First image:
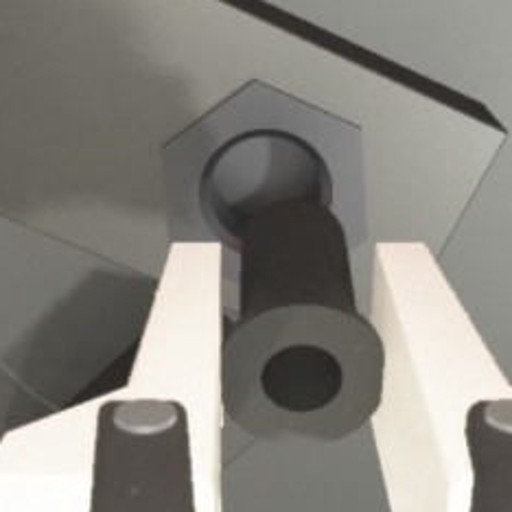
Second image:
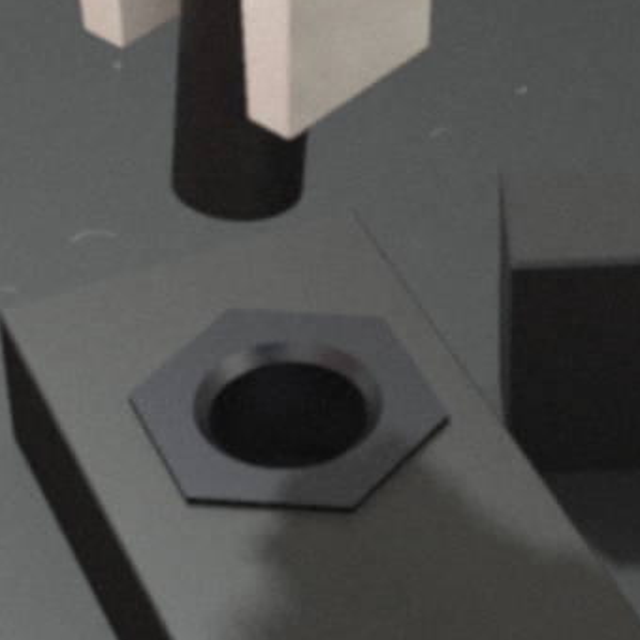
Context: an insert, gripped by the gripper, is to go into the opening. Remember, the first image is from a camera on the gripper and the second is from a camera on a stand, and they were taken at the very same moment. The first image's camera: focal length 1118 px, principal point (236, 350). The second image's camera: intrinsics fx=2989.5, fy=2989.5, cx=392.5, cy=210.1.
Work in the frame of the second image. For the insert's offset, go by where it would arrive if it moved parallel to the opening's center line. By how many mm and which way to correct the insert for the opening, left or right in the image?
4.0 mm right
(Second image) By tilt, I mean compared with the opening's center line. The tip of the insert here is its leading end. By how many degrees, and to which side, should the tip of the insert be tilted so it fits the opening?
6° to the right
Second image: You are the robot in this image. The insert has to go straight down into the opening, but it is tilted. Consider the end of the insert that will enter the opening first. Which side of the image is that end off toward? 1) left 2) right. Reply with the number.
1
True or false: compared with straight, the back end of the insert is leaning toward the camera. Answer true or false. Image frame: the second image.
false
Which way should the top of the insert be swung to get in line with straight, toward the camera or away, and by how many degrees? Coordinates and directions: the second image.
Toward the camera, 5°
